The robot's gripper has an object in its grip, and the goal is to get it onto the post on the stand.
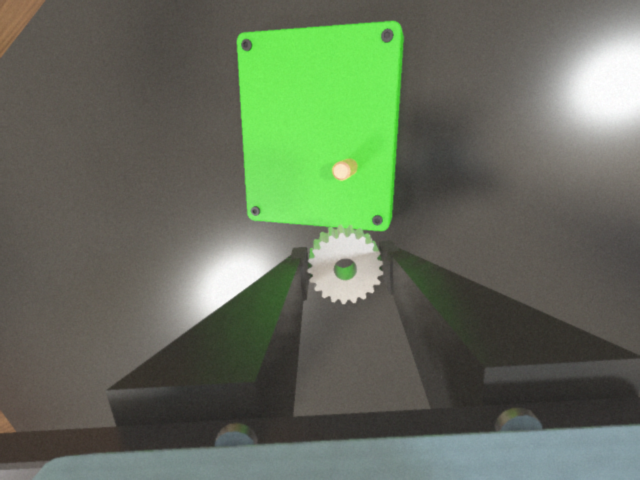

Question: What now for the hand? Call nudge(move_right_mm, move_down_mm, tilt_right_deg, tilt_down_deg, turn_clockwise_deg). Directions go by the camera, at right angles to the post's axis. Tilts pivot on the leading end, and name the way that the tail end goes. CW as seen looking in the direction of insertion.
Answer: nudge(-6.1, -31.9, -16, 1, 0)
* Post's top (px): (340, 171)
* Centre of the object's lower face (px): (343, 257)
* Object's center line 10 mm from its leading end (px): (345, 266)
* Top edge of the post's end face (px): (340, 164)
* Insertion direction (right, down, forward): [0.28, -0.28, 0.92]
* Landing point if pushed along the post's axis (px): (352, 243)
